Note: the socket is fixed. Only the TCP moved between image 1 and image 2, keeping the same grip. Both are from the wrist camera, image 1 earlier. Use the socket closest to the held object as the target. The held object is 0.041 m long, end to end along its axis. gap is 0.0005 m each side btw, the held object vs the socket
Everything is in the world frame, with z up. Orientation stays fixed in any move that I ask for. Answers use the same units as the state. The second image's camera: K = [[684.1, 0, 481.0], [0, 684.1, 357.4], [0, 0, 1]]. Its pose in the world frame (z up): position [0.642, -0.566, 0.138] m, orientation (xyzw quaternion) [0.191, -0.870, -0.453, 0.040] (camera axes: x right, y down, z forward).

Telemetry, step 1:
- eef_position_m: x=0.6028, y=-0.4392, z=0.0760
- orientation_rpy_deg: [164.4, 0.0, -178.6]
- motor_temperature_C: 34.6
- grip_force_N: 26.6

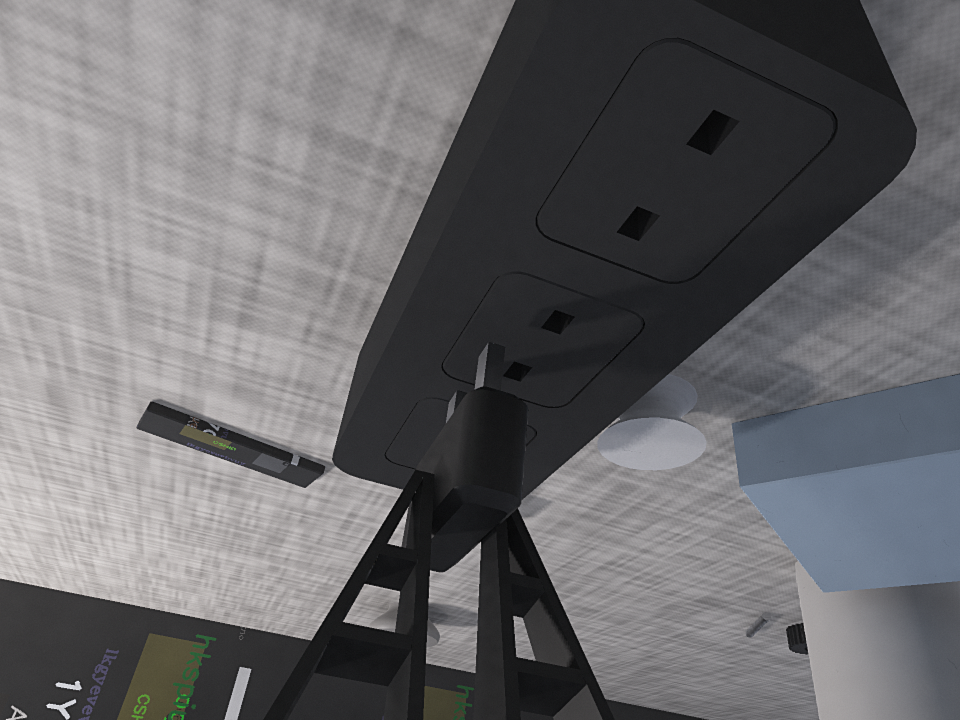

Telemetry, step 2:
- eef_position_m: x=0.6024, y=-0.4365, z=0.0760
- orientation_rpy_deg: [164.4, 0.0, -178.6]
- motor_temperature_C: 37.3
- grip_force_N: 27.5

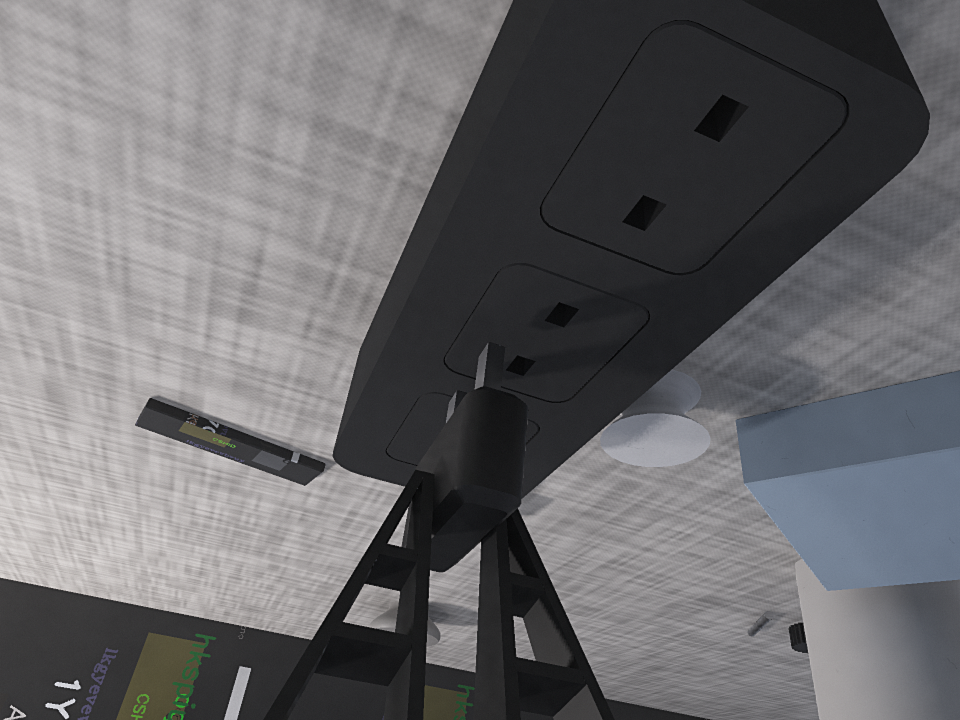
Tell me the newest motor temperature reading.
37.3 C
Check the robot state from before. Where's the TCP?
x=0.6024, y=-0.4365, z=0.0760
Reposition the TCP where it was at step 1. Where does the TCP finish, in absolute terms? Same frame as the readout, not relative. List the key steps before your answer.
Now at x=0.6024, y=-0.4365, z=0.0760
Move by x=0.0004, y=-0.0027, z=0.0000
x: 0.6024 + 0.0004 = 0.6028
y: -0.4365 - 0.0027 = -0.4392
z: 0.0760 + 0.0000 = 0.0760
Answer: x=0.6028, y=-0.4392, z=0.0760
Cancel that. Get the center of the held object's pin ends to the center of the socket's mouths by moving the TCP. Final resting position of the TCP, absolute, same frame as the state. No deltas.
x=0.5918, y=-0.4490, z=0.0704
